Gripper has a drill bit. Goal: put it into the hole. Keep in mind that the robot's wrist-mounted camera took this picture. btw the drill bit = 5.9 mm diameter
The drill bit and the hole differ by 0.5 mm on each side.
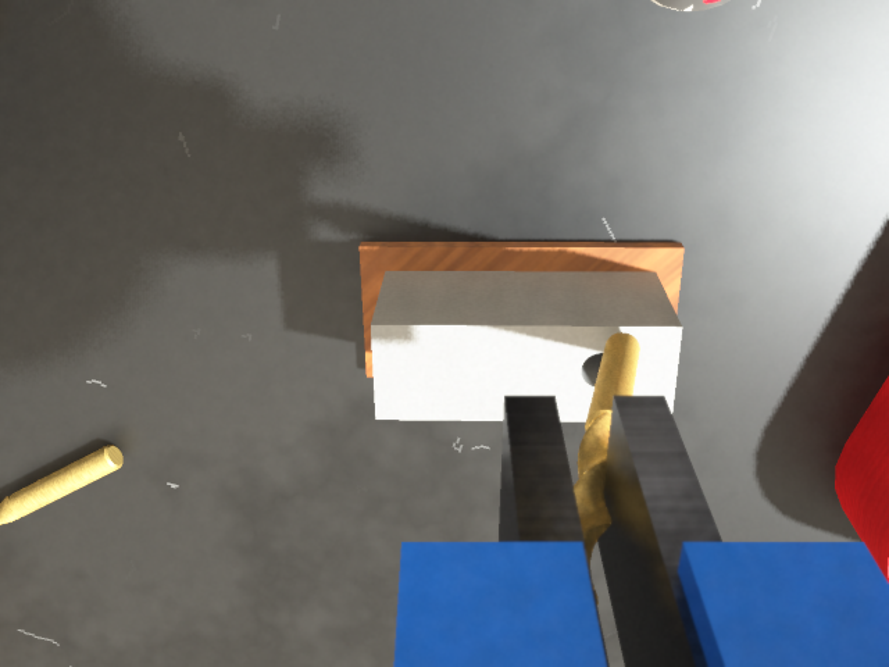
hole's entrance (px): (600, 370)
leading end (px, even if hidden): (622, 347)
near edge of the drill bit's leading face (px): (619, 334)
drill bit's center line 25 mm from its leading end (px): (608, 415)
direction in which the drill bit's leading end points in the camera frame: [0.26, -0.38, 0.89]
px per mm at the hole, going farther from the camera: 5.0
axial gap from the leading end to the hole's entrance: 2 mm
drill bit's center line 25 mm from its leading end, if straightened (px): (647, 423)
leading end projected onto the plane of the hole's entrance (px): (620, 340)

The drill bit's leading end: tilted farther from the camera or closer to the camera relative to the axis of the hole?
farther

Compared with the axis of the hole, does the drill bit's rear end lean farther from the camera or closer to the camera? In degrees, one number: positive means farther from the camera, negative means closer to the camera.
-6

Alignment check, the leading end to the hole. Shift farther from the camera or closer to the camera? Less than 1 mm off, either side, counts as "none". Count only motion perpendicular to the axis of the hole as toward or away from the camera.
farther

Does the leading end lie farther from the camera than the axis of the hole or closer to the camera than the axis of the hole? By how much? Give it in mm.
5 mm closer

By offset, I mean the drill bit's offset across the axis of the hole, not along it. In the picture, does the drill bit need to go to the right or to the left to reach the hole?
It needs to go to the left.

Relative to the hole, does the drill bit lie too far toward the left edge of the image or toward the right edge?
It lies too far toward the right edge.

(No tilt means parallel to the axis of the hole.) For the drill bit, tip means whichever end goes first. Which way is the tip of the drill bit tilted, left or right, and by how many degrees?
Right, 12 degrees
